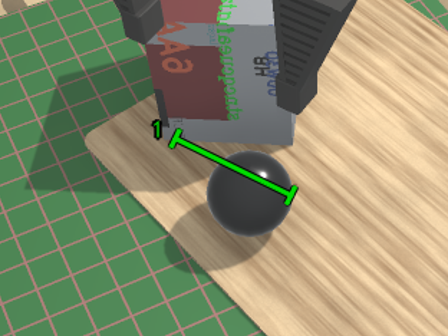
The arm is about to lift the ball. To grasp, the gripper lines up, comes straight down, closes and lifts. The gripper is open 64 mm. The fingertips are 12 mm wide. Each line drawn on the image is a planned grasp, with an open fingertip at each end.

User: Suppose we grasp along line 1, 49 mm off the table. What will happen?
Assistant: The fingers miss it, and close on air.
